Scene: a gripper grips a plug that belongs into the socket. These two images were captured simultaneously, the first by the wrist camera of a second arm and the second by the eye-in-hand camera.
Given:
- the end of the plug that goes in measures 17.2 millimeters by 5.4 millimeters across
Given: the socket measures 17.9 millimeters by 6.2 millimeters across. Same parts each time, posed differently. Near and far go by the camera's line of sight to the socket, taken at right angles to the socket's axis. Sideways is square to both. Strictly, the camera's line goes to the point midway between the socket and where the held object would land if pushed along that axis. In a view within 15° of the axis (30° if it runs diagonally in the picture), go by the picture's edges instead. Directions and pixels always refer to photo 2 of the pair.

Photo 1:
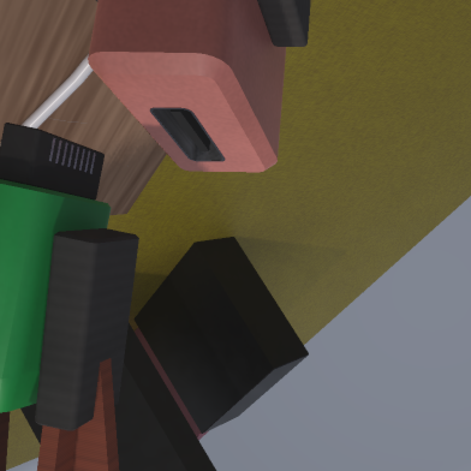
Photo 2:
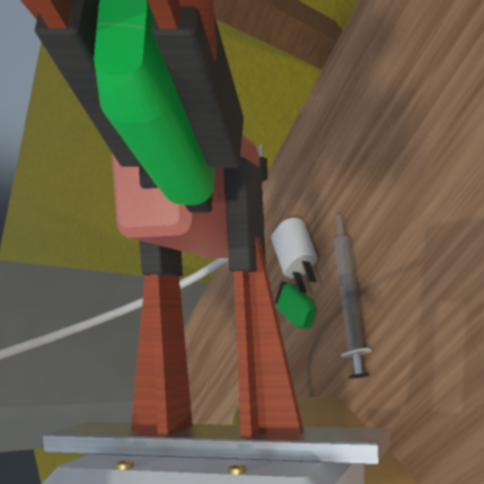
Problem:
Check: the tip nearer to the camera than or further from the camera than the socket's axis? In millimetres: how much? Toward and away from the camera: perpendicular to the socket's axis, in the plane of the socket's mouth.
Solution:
nearer, 18.8 mm
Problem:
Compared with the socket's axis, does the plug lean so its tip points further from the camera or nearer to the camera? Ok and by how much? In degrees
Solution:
further, 2°
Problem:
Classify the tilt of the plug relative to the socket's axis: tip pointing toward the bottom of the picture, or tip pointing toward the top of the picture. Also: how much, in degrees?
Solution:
down, 19°
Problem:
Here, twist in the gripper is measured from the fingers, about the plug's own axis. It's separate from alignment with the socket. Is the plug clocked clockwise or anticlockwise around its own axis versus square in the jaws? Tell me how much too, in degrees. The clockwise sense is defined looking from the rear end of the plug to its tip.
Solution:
0°
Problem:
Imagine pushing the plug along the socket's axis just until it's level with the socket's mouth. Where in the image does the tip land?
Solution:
(214, 184)

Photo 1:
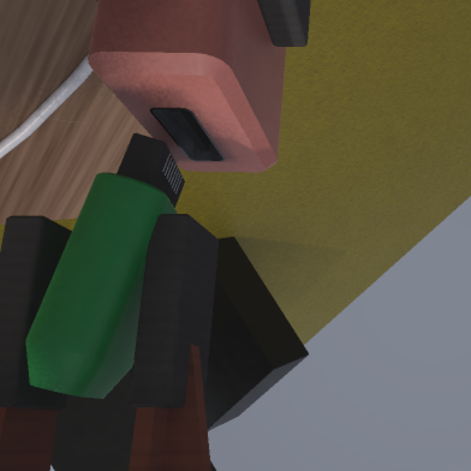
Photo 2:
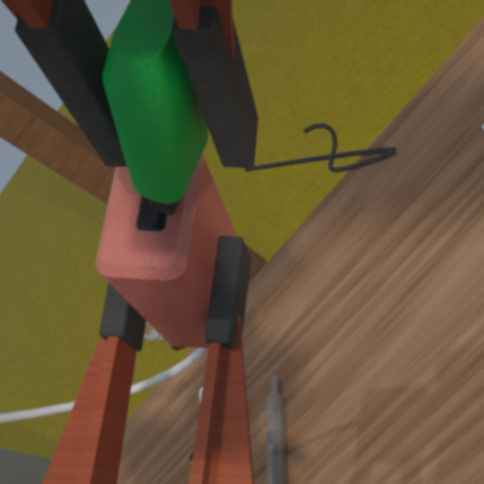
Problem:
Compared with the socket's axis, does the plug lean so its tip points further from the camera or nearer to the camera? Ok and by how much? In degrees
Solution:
further, 8°
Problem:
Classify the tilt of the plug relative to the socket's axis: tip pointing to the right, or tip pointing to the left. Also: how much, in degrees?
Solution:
left, 11°
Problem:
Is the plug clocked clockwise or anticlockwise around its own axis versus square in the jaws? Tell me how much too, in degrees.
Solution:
clockwise, 14°
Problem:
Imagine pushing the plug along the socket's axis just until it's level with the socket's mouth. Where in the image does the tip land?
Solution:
(179, 191)

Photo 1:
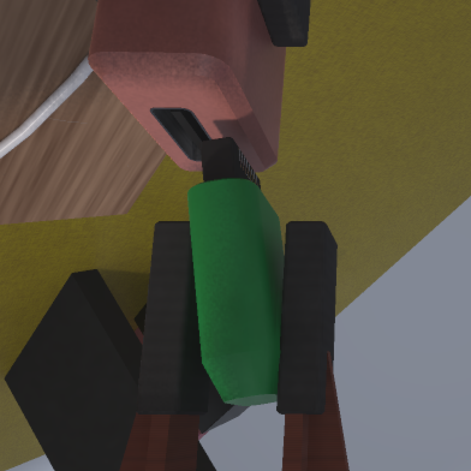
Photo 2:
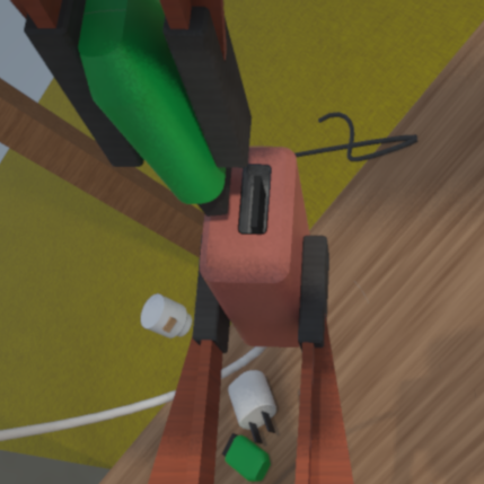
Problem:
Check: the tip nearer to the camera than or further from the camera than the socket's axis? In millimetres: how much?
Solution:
further, 3.8 mm
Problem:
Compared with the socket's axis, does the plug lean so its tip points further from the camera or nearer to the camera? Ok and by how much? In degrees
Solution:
nearer, 4°
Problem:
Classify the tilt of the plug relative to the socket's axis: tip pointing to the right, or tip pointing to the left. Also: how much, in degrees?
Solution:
right, 10°
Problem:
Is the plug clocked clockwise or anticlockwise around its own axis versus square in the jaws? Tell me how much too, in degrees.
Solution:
0°
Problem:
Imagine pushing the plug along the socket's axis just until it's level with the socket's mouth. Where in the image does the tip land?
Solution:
(224, 193)

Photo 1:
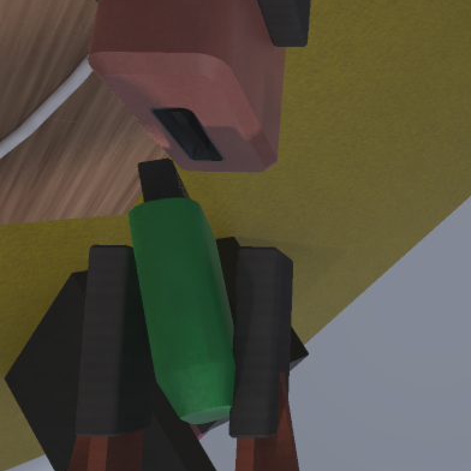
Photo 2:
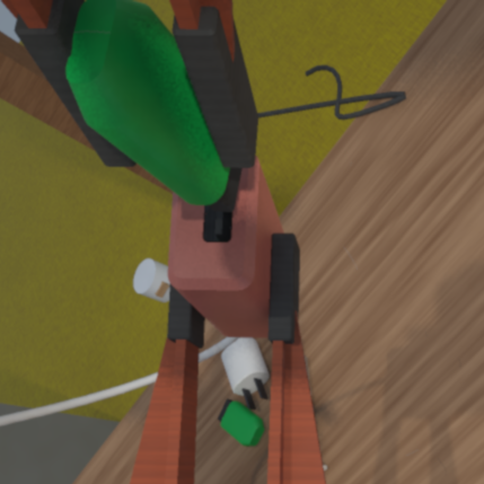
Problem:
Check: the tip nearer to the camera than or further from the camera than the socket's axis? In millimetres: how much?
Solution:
further, 0.7 mm
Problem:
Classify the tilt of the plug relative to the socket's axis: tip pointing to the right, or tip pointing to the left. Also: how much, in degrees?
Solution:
right, 15°
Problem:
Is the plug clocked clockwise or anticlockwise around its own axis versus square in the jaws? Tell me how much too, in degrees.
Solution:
clockwise, 9°
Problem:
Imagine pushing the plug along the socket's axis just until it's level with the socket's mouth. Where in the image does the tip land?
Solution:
(238, 193)

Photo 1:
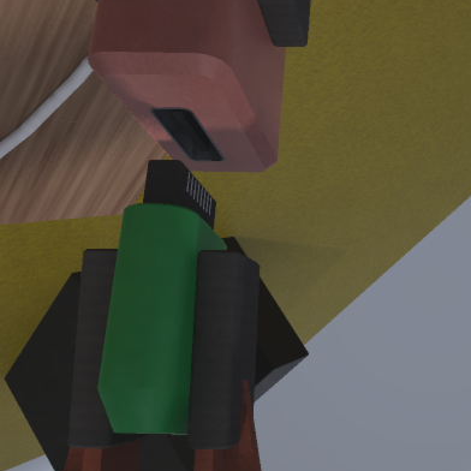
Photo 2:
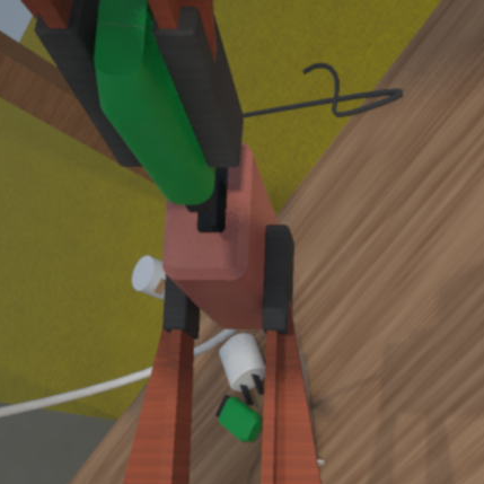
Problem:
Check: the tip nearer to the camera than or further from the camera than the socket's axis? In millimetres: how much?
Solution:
0.0 mm
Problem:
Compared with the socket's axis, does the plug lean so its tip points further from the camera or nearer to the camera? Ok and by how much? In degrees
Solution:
0°
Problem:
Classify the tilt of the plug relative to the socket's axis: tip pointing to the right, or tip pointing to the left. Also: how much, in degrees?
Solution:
0°
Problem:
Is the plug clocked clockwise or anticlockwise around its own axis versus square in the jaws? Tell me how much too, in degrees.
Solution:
0°
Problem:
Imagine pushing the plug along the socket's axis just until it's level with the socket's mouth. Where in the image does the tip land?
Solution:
(212, 196)

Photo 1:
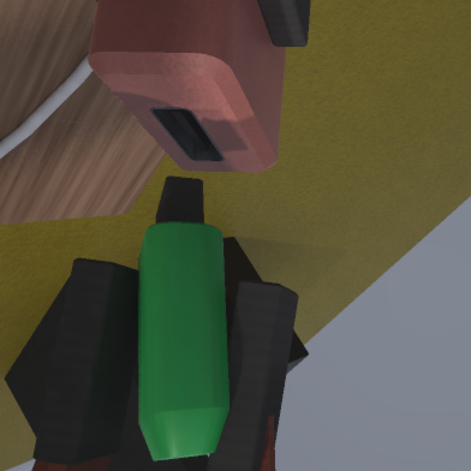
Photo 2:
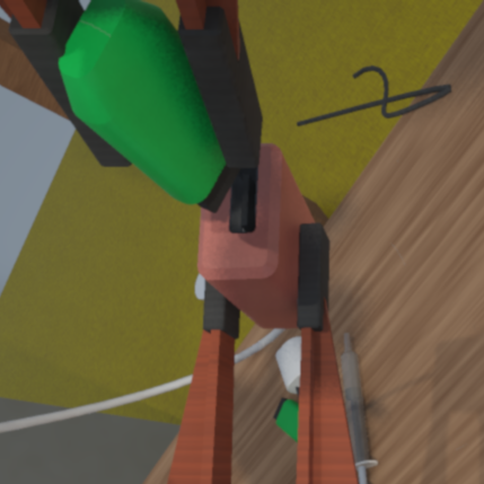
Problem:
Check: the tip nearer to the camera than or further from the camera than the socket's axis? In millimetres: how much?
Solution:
nearer, 1.5 mm
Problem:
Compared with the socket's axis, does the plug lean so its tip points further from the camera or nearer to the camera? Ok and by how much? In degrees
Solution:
nearer, 4°
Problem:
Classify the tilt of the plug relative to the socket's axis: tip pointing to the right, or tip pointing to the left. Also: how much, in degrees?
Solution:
right, 6°
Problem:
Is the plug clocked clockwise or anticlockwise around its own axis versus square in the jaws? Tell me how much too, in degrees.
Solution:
clockwise, 28°
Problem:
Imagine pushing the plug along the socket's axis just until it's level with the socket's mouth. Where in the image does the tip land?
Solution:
(244, 204)
